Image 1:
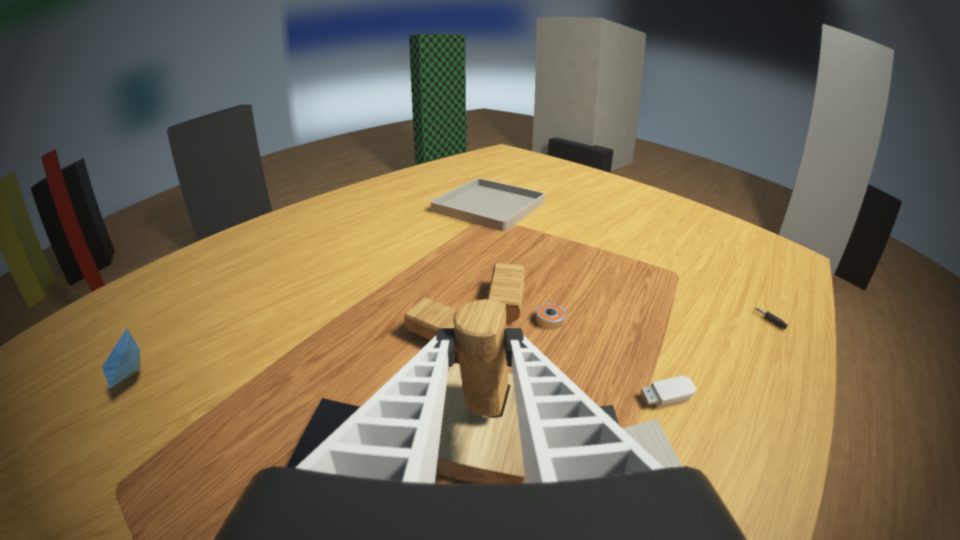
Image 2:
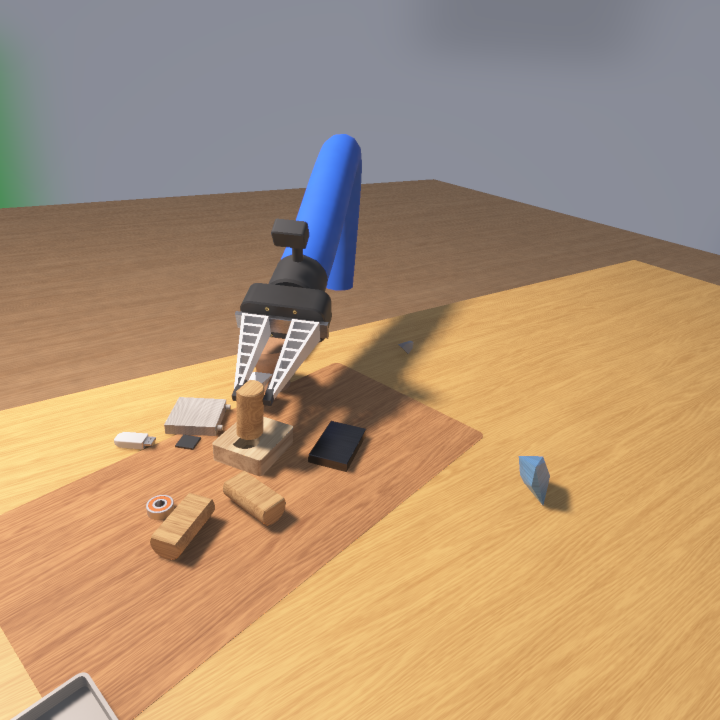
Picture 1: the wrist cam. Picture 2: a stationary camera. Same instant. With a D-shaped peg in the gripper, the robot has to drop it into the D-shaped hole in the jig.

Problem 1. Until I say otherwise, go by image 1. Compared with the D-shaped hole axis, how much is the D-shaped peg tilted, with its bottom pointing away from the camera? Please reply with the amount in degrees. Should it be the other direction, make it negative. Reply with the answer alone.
-4
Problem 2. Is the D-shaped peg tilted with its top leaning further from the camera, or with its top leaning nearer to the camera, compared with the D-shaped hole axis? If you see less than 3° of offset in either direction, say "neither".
further
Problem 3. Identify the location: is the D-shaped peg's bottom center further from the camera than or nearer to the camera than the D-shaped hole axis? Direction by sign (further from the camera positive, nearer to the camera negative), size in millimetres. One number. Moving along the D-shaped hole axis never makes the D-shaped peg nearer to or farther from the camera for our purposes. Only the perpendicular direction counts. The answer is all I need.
-6.4
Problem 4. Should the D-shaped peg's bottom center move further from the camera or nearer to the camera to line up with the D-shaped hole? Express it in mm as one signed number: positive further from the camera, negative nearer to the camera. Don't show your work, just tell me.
6.4
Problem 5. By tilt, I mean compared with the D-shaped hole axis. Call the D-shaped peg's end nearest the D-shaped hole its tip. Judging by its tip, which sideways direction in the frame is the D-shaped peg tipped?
Right
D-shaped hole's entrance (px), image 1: (492, 397)
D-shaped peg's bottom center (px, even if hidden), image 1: (489, 398)
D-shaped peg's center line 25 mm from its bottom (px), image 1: (487, 368)
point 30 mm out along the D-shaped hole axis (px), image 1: (494, 365)
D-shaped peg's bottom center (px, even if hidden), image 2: (249, 431)
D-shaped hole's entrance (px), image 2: (246, 440)
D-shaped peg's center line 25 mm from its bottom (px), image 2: (249, 414)
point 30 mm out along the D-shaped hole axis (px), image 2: (245, 417)
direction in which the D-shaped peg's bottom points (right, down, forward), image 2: [-0.12, 0.84, 0.53]
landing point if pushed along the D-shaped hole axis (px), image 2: (249, 437)
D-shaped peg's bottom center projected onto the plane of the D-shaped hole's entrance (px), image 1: (489, 406)
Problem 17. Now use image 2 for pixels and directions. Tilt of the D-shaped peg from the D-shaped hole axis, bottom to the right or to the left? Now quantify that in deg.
2° left
